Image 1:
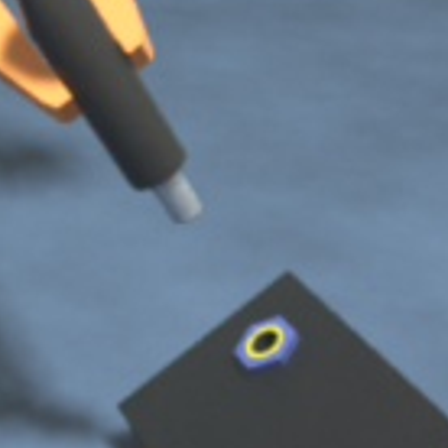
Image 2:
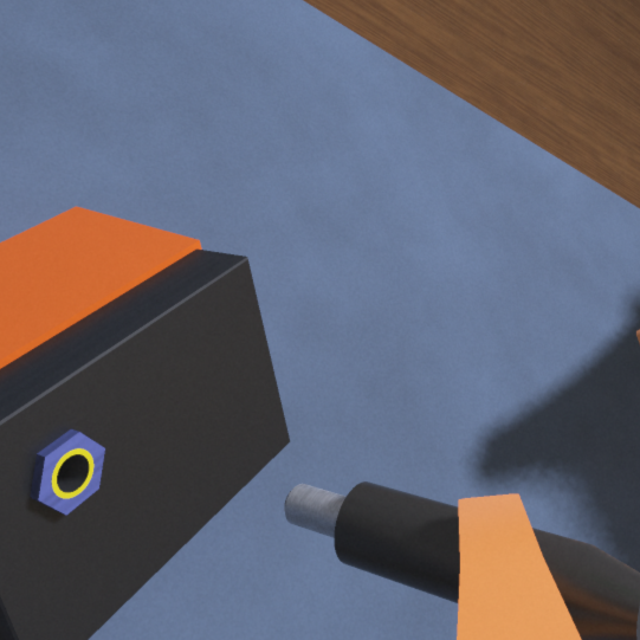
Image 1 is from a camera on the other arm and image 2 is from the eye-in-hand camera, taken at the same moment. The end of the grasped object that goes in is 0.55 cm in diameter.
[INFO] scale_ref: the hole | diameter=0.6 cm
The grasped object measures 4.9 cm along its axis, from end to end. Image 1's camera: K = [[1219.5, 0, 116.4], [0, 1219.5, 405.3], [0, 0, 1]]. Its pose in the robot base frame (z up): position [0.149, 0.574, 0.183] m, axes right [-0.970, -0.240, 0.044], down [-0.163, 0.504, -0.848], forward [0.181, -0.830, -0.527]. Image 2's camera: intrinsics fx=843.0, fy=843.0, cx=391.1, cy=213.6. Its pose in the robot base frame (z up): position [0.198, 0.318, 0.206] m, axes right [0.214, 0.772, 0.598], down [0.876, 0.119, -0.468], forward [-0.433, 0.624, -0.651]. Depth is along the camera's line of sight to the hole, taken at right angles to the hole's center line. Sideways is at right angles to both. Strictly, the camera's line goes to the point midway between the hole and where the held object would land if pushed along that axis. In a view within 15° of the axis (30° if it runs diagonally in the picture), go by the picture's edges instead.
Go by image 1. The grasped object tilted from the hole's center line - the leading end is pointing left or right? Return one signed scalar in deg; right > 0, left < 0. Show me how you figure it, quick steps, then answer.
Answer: Leading end at (188, 215)
30 mm back along its center line: (98, 76)
If it were straight, that would be at (94, 79)
The difference has a component of 5.2 px right
At about 6.62 px/mm, that's 5.2 / 6.62 = 0.8 mm
Its back end leans asin(0.8 / 30) = 2° that way, so its leading end points left
Answer: -2
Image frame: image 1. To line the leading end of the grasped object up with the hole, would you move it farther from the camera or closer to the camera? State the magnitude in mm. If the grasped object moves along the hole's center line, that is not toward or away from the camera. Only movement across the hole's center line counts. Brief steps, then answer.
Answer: Image 1: leading end at (188, 215), hole at (264, 341)
Image 2: leading end at (293, 502), hole at (73, 473)
Let g be the gap along the axis, d the offset away from image 1's camera, and s the offset to the right in image 1
s ≈ 1.7 mm
In image 1 it looks 24.7 mm out along the axis: 0.77 g + 0.64 d = 24.7
In image 2 it looks 28.7 mm out along the axis: 0.67 g - 0.49 d - 0.55 s = 28.7
Solving: g = 38.5 mm, d = -7.8 mm
Answer: farther, 7.8 mm
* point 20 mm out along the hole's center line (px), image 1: (216, 272)
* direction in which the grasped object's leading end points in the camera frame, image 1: [0.49, 0.61, 0.62]
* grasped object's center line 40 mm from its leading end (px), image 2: (566, 588)
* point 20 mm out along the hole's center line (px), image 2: (162, 508)
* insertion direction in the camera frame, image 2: [-0.84, -0.09, 0.53]
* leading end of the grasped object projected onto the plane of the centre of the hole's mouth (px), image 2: (109, 439)
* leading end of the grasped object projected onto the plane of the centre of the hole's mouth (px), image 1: (286, 358)
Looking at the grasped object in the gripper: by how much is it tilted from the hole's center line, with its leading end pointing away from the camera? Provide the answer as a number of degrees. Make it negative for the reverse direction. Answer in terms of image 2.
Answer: +1
